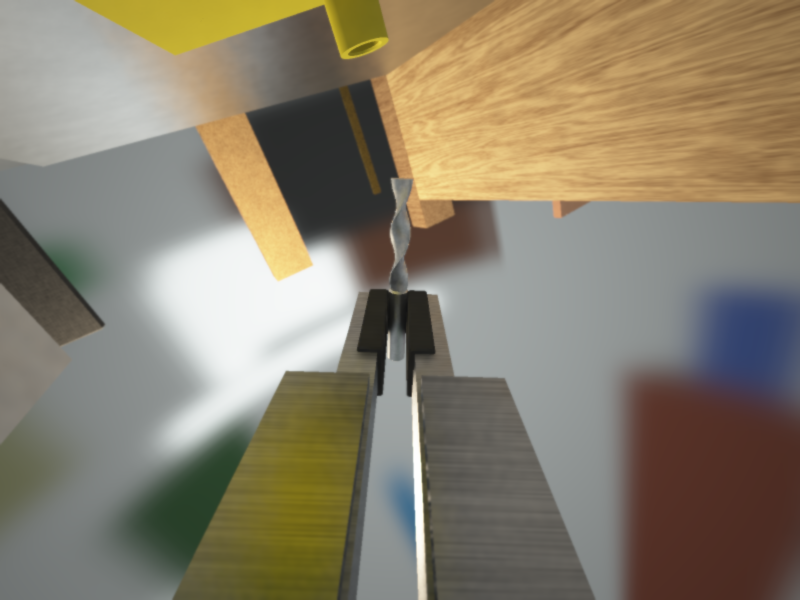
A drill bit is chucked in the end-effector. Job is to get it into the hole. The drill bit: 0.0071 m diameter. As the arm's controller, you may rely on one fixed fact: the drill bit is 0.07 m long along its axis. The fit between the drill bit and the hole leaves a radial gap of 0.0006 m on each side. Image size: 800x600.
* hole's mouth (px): (364, 48)
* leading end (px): (402, 178)
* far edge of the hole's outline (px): (365, 52)
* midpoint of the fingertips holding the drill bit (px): (397, 309)
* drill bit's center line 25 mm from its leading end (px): (399, 253)
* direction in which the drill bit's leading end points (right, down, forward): [0.03, -0.89, -0.45]
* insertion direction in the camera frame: [-0.29, -0.85, -0.44]
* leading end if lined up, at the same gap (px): (402, 179)
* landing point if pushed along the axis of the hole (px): (365, 50)
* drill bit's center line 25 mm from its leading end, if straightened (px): (422, 251)
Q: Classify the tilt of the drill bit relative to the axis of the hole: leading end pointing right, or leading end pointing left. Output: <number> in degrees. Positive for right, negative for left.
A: 18.9
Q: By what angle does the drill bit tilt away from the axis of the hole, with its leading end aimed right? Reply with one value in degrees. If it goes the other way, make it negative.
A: 18.9
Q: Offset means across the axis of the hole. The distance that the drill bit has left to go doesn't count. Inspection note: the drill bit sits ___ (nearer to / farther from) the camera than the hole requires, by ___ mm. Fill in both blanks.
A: Farther from, 2 mm
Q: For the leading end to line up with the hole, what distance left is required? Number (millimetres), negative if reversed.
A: 0
